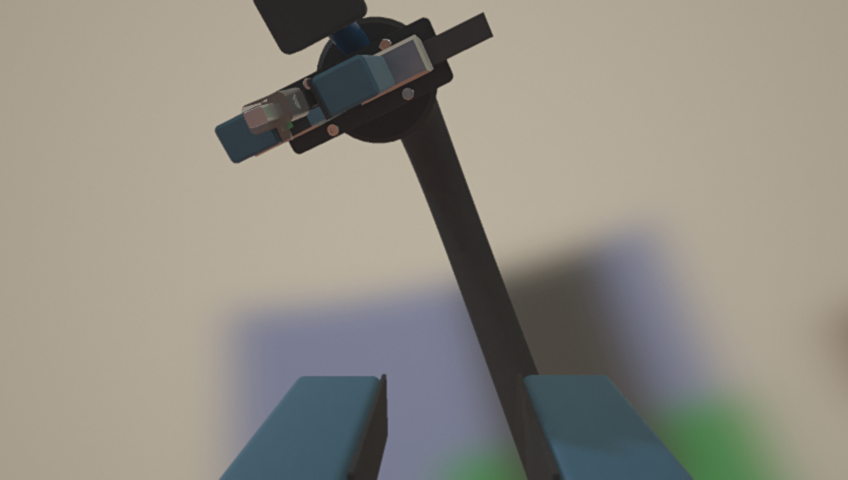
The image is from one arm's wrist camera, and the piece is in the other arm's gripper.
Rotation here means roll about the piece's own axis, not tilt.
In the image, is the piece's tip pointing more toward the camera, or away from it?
toward
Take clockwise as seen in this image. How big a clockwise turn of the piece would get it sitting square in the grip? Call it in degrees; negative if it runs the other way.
-4
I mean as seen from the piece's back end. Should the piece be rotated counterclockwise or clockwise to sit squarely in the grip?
clockwise
